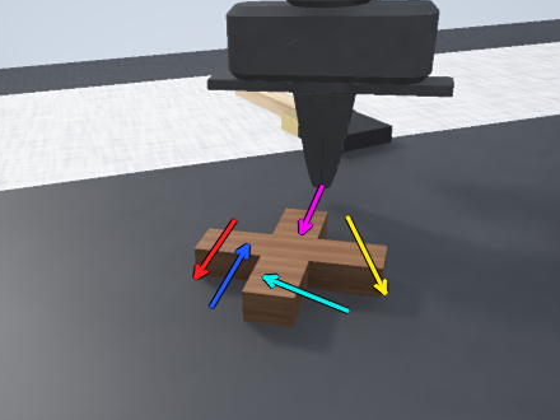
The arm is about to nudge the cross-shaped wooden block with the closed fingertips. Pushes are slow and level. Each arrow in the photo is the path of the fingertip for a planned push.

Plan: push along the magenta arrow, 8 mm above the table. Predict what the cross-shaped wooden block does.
It slides along with almost no turn.
